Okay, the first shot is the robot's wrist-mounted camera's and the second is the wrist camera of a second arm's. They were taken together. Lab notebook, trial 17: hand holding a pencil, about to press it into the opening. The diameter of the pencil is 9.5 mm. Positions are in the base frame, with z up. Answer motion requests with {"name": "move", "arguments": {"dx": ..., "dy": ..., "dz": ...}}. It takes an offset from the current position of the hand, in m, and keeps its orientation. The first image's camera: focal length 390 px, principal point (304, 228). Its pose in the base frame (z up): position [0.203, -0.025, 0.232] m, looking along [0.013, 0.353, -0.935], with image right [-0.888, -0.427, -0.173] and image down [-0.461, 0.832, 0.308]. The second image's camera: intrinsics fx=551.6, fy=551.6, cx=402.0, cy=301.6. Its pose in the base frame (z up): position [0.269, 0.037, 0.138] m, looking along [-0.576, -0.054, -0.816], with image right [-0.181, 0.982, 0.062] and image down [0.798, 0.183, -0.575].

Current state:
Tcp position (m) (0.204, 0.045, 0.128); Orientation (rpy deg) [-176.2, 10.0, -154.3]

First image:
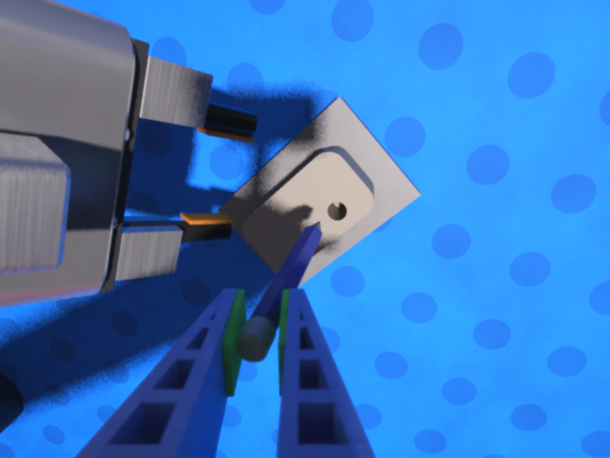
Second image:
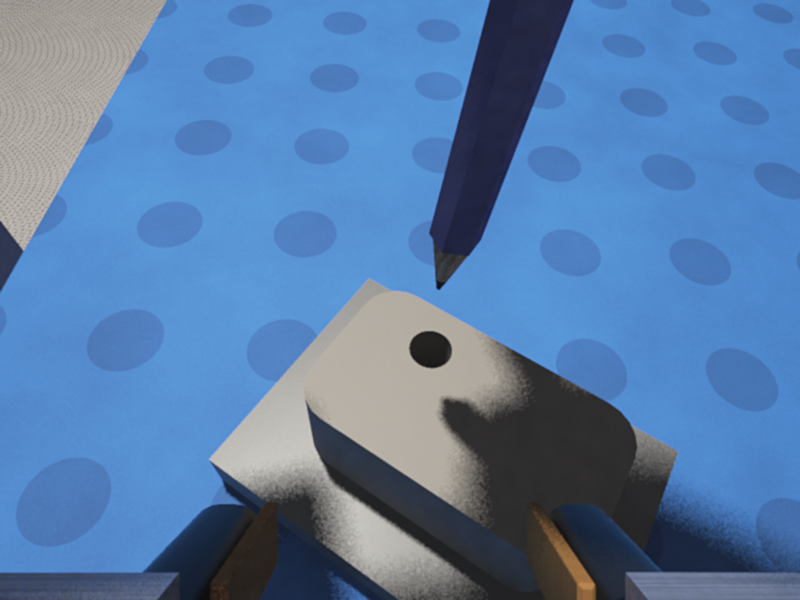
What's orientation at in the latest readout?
[-176.2, 10.0, -154.3]
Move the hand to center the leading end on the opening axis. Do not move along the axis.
{"name": "move", "arguments": {"dx": -0.007, "dy": 0.001, "dz": 0.000}}
